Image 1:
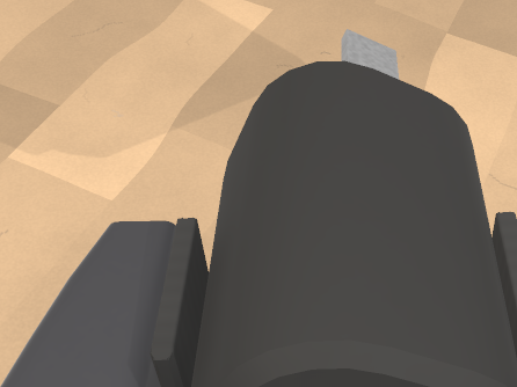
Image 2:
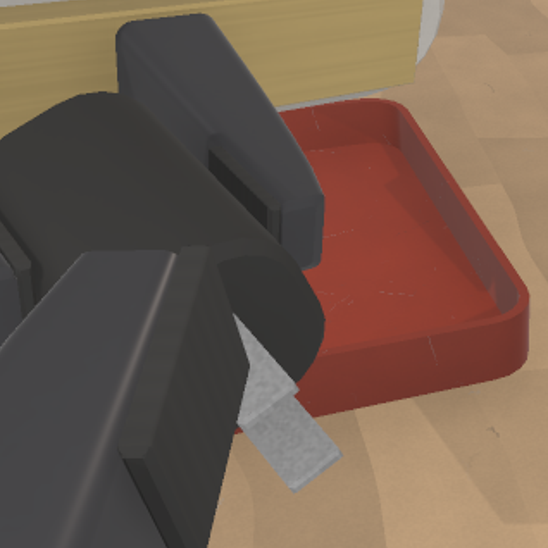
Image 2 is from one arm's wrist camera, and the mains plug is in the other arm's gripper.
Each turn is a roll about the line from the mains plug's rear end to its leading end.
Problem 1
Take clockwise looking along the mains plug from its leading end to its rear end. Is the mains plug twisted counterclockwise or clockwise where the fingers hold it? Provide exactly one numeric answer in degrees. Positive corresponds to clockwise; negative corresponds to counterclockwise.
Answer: -26
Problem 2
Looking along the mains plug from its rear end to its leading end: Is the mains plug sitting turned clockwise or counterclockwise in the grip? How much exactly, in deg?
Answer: clockwise, 26°
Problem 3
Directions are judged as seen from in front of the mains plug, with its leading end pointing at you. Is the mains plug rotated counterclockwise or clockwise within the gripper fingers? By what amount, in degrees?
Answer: counterclockwise, 26°
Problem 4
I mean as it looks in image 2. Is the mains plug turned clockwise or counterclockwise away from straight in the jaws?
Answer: counterclockwise
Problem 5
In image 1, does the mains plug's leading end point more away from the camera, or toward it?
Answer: away
